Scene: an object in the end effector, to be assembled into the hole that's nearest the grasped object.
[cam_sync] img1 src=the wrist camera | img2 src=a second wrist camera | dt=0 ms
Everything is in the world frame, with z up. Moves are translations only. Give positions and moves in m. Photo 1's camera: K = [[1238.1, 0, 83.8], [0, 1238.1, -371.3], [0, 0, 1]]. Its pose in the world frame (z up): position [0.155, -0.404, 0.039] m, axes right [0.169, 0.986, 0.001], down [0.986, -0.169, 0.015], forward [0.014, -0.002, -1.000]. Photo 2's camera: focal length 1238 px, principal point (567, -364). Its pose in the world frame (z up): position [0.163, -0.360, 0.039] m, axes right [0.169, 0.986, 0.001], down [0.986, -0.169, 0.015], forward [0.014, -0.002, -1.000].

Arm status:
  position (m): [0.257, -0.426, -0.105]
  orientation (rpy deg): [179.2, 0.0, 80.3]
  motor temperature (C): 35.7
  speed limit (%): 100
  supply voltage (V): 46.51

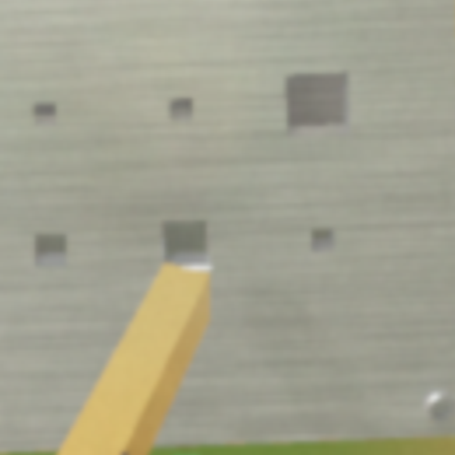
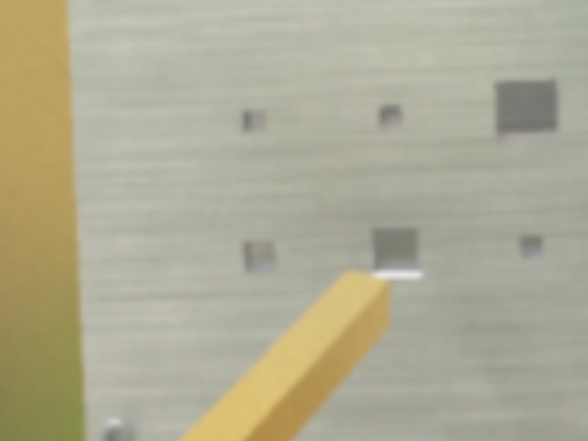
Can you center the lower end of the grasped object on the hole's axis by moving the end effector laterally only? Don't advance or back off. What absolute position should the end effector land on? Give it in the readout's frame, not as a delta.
[0.260, -0.425, -0.105]

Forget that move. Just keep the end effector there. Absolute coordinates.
[0.257, -0.426, -0.105]
